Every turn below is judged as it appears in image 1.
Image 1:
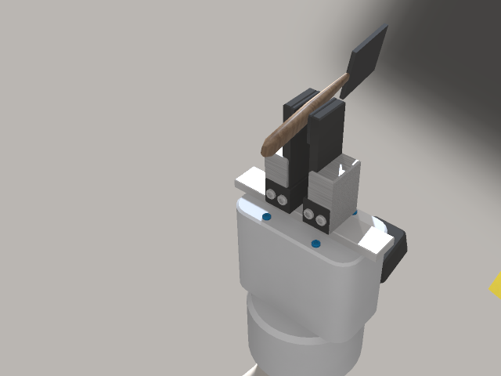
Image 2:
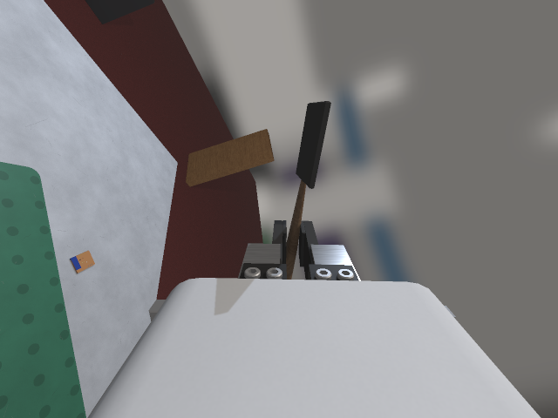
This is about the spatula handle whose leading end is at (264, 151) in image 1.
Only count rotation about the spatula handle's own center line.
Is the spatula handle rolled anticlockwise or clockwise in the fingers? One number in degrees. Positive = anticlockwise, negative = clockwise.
-10
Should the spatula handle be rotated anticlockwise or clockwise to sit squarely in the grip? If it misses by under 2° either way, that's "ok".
anticlockwise
